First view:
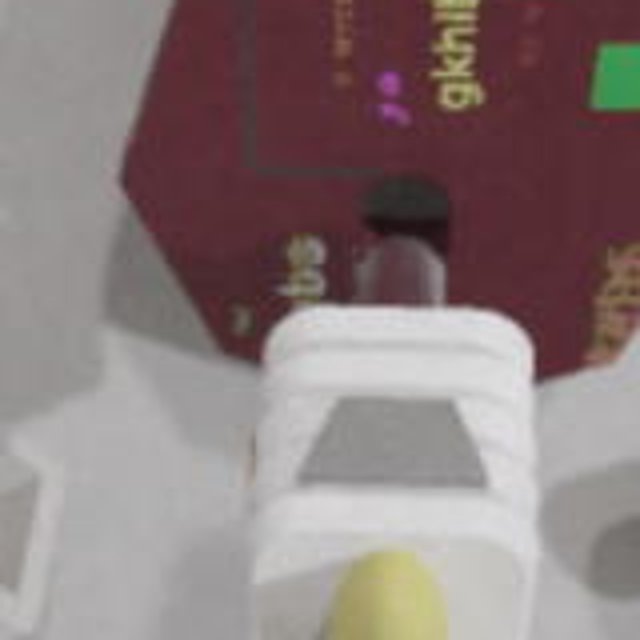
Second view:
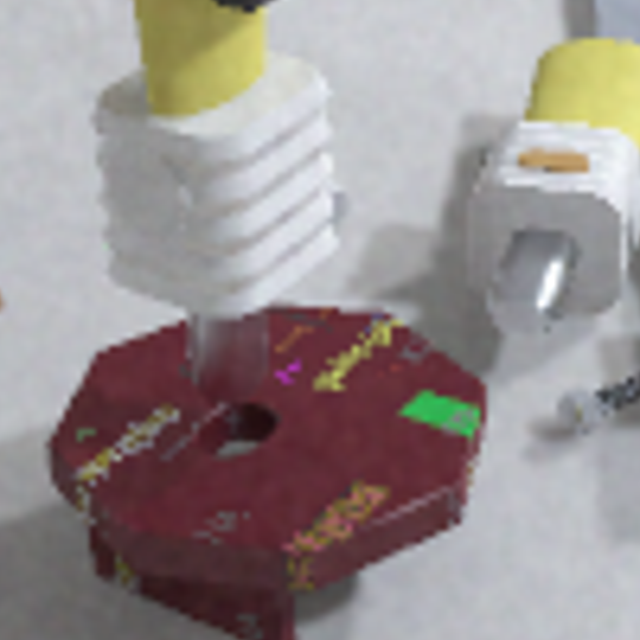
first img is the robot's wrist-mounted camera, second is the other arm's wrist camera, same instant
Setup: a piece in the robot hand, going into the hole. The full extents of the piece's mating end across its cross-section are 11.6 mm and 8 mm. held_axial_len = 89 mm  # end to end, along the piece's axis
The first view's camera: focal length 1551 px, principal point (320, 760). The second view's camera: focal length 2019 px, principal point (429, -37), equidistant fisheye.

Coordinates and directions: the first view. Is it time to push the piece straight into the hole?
Yes. It's lined up and straight, so push it straight in.

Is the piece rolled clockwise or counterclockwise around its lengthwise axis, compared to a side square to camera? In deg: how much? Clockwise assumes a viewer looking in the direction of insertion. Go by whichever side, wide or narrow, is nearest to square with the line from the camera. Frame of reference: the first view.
0 degrees
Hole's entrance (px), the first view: (402, 232)
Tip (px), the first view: (401, 273)
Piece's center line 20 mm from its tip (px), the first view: (396, 416)
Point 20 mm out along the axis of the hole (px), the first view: (397, 368)
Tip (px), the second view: (232, 388)
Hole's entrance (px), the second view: (235, 427)
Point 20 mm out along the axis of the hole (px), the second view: (225, 302)
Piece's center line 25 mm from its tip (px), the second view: (219, 227)
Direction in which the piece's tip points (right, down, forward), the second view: [0.02, 0.92, 0.38]
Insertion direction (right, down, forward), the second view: [0.02, 0.92, 0.38]
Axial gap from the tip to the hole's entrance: 6 mm
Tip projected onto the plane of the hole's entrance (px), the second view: (235, 427)
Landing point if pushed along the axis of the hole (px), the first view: (402, 232)

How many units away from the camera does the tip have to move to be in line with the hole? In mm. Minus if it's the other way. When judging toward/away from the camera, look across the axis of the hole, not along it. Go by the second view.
0
